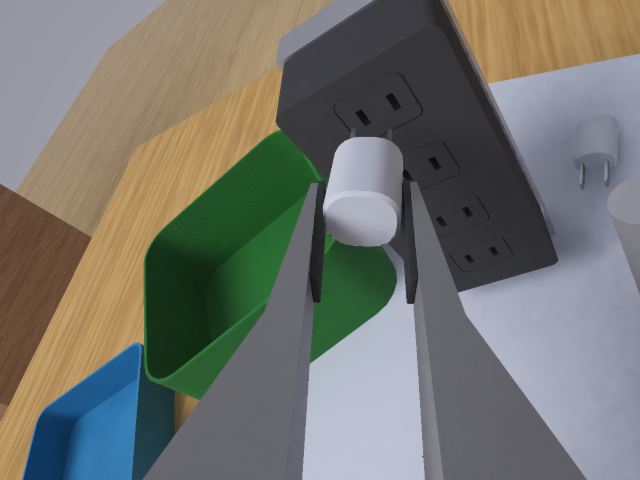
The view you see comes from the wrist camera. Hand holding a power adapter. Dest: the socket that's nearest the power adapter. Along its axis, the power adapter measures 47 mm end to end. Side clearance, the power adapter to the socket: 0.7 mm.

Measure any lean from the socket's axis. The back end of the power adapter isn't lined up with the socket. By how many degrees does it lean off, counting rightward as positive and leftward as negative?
-5°
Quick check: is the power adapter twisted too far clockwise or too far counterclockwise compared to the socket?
clockwise
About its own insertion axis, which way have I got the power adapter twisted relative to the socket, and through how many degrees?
Clockwise, through 31 degrees.
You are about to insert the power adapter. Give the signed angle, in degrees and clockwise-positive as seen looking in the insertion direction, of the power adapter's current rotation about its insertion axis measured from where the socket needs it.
+31°
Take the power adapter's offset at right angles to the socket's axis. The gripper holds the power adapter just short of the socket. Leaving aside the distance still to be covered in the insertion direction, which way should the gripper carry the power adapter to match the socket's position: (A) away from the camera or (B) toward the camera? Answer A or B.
B
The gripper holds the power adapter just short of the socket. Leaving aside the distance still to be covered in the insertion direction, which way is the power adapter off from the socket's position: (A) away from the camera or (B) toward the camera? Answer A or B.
A
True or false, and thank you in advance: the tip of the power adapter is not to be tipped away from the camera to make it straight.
True
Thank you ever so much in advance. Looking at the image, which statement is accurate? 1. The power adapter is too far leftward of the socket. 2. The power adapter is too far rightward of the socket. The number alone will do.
1
